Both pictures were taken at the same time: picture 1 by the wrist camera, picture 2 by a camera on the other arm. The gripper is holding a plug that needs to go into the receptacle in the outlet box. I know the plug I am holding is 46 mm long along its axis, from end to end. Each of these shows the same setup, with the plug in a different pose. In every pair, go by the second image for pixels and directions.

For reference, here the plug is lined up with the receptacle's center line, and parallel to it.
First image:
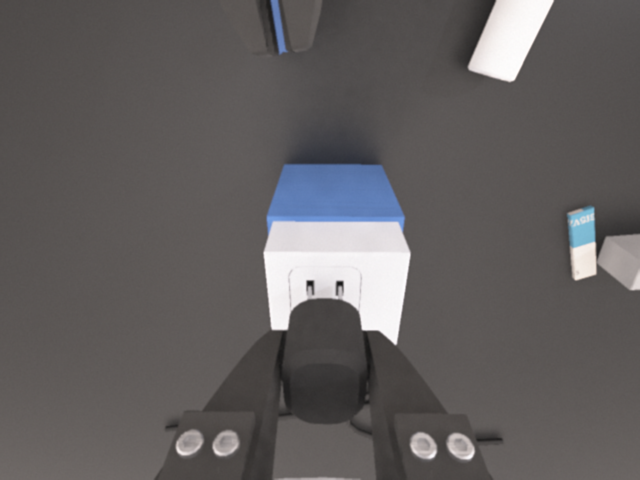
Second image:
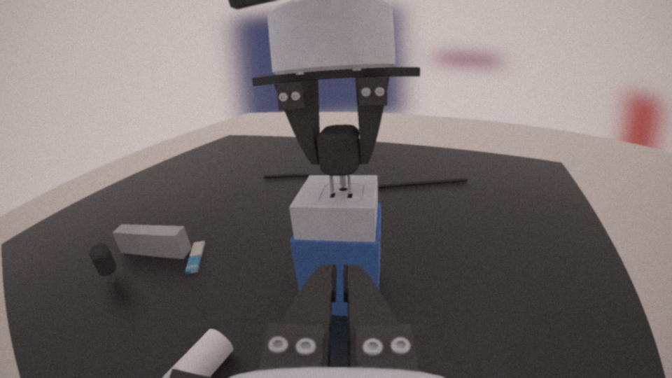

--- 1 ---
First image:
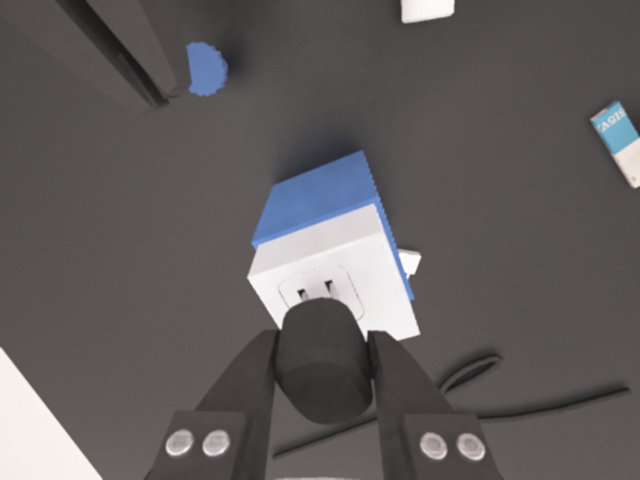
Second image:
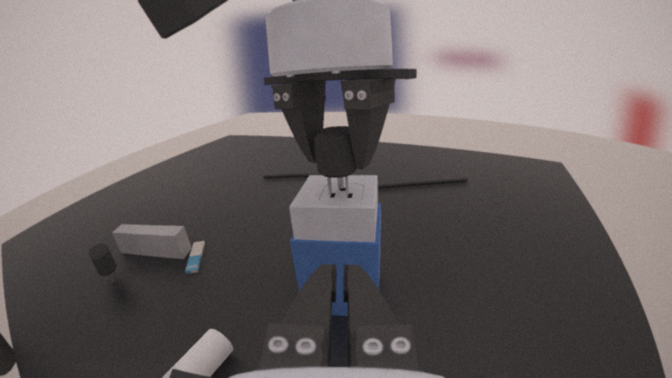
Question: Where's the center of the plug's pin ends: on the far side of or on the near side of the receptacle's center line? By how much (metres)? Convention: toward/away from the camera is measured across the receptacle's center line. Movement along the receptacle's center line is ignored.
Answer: 0.0000 m
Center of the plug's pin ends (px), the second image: (339, 190)
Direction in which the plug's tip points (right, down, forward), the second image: [0.07, 0.91, 0.40]

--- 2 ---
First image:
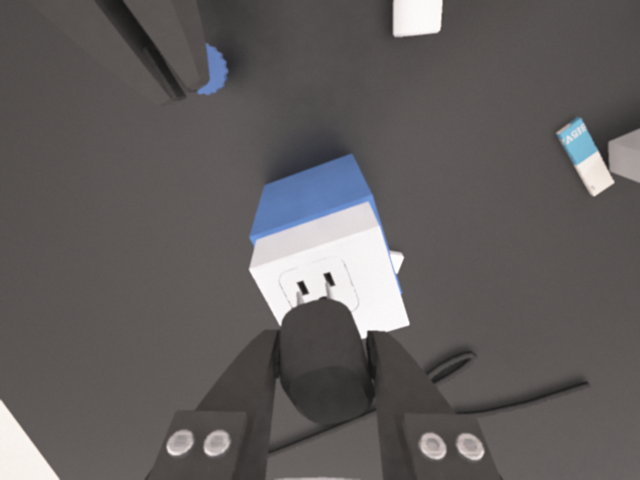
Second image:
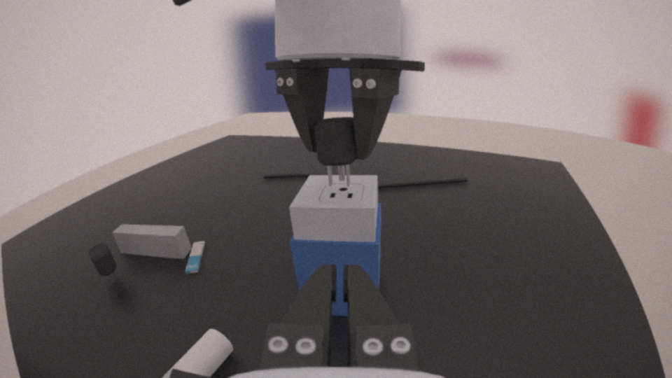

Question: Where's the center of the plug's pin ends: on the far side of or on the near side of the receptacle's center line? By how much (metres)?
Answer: 0.0033 m to the near side
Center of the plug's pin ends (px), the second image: (340, 182)
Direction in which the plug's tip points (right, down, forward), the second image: [0.07, 0.94, 0.33]

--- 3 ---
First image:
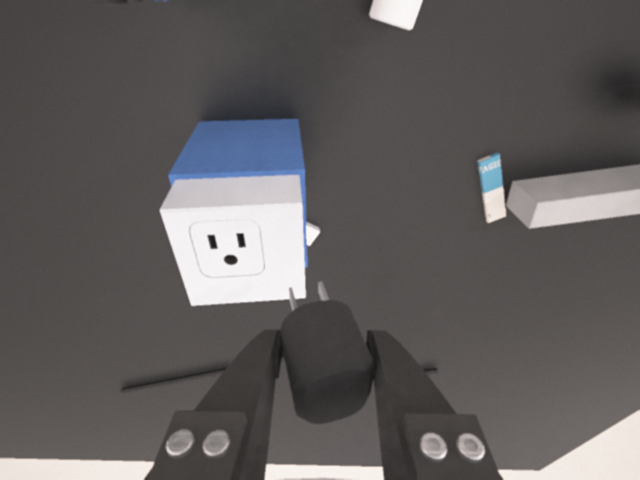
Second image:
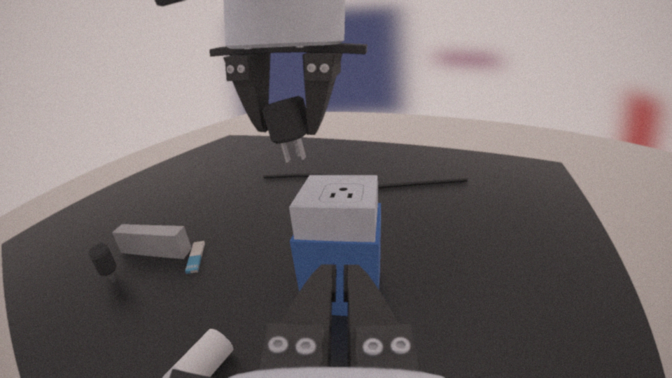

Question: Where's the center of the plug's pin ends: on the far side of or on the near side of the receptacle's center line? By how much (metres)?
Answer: 0.0166 m to the far side
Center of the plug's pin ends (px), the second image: (298, 158)
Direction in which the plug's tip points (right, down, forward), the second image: [0.23, 0.90, 0.36]

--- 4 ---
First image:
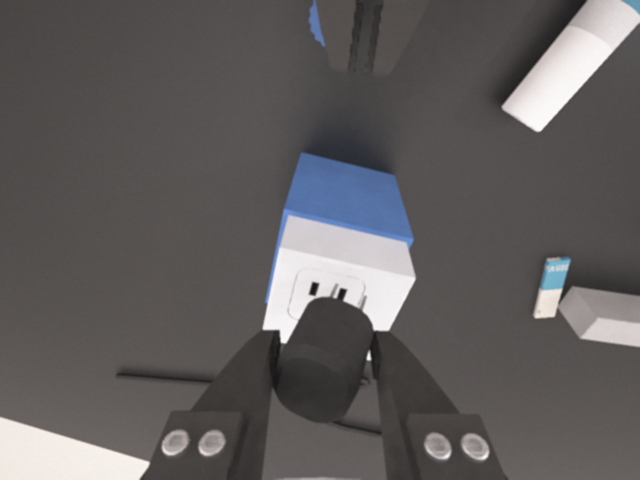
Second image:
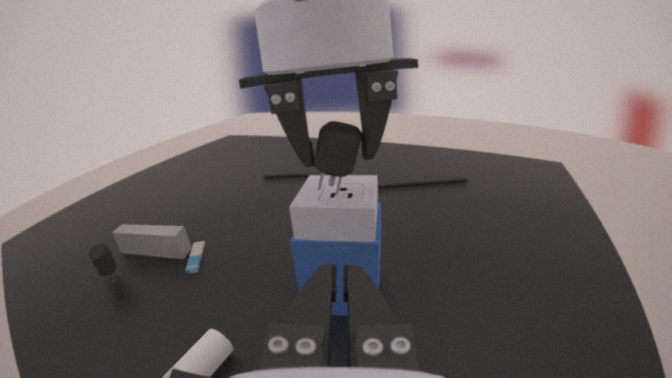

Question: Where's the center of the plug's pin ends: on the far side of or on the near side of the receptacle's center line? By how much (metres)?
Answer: 0.0058 m to the near side
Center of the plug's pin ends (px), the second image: (329, 188)
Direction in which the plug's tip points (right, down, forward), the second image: [-0.20, 0.88, 0.44]

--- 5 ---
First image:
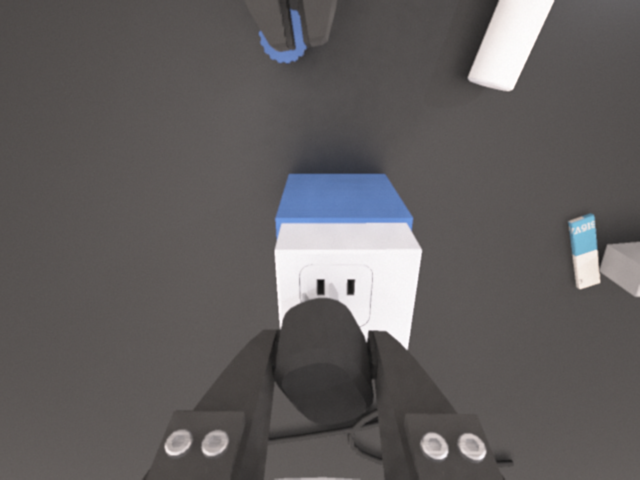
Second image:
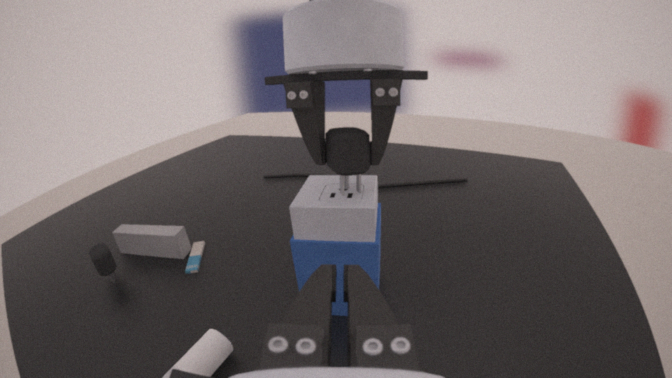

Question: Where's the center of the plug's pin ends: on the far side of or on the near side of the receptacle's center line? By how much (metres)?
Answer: 0.0007 m to the far side
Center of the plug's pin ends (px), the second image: (348, 190)
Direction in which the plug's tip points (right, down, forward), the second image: [0.04, 0.94, 0.34]
